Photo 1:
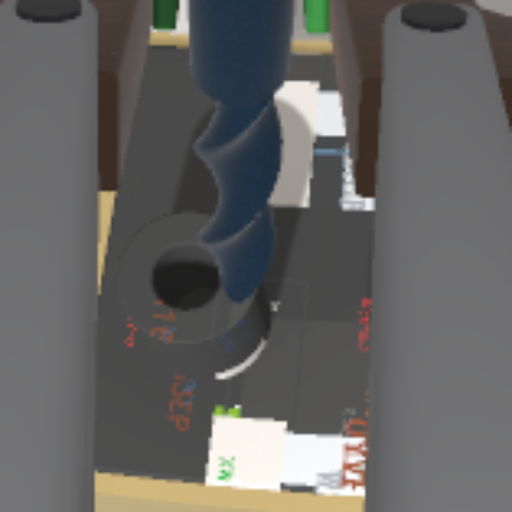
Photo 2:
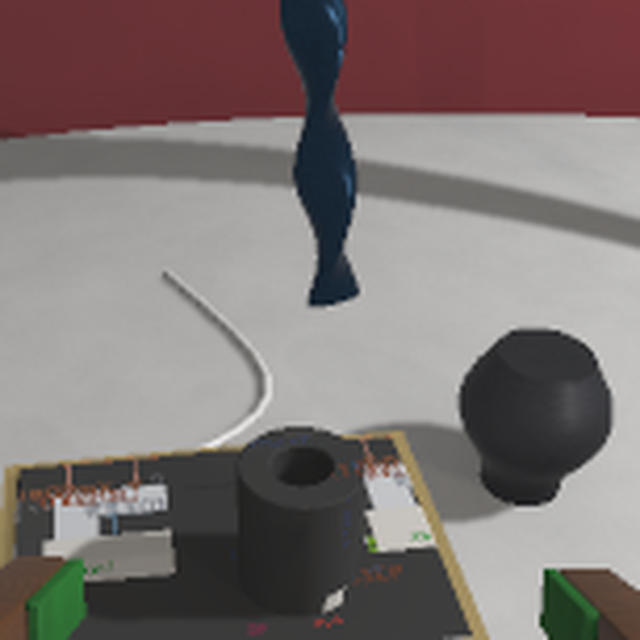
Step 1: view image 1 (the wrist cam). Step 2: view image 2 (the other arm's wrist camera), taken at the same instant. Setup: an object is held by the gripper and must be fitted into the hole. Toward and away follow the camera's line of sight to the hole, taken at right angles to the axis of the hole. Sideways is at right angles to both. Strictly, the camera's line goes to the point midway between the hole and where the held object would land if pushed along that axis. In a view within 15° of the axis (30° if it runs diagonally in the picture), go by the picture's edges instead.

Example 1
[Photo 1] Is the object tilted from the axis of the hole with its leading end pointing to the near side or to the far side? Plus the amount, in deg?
2 deg to the near side

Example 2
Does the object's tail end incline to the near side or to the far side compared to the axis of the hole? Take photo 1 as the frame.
far side

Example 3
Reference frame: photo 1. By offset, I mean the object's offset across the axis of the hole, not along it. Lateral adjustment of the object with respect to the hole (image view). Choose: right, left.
Left

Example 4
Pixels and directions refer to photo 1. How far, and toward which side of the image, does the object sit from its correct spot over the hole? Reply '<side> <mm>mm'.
right 8.0mm

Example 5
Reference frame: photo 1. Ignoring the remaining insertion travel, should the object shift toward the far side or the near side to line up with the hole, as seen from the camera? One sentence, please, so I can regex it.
It should shift toward the far side.

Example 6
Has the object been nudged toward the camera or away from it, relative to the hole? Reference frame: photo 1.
Toward it

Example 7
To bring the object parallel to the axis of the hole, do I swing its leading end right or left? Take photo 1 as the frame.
right
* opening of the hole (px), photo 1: [186, 275]
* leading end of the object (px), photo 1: [235, 270]
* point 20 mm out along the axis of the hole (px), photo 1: [171, 240]
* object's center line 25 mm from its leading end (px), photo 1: [236, 204]
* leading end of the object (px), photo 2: [333, 298]
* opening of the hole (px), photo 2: [301, 464]
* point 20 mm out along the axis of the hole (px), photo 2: [304, 382]
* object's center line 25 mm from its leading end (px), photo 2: [325, 176]
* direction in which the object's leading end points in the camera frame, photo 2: [0.07, 0.82, 0.57]
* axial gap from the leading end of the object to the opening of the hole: 30.5 mm
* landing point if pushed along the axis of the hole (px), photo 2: [326, 423]
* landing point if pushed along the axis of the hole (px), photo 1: [251, 320]

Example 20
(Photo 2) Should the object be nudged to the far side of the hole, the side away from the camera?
No
